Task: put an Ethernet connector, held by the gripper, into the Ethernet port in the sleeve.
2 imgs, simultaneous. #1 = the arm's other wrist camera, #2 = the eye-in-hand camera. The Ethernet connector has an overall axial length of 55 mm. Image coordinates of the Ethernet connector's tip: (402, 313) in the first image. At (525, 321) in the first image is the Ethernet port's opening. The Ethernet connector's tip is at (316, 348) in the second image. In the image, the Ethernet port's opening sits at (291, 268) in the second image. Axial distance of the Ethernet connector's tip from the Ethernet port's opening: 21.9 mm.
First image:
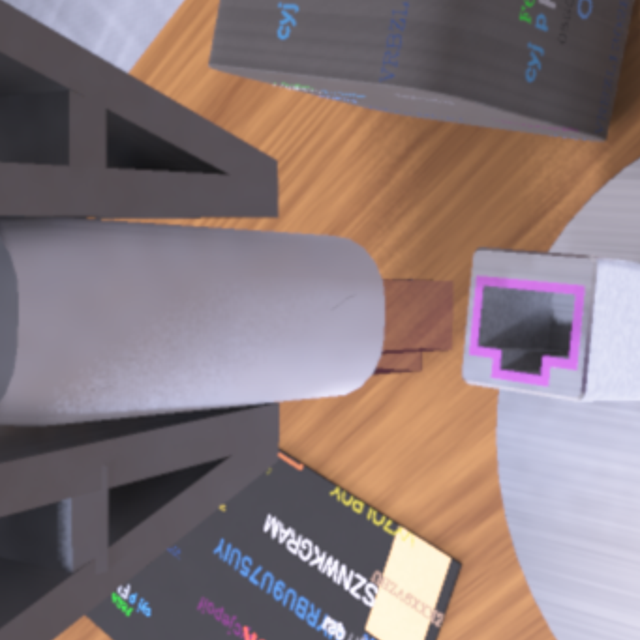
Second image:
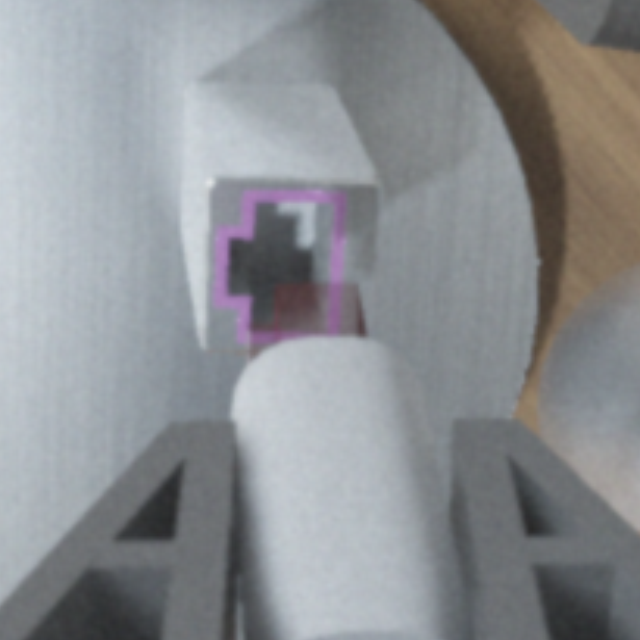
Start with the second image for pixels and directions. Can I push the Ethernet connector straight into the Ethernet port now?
No. Tilt the Ethernet connector's back end 4.1° right and 4.8° to the near side, pivoting on its tip. Twist it 3.5° clockwise, as seen from its back end. Then push it straight in.
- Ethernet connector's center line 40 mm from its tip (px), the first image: (106, 317)
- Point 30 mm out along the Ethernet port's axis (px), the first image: (348, 309)
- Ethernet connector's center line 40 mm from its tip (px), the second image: (350, 608)
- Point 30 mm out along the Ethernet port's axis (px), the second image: (327, 383)
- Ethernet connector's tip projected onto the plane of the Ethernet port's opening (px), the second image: (291, 268)
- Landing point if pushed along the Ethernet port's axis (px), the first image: (525, 321)
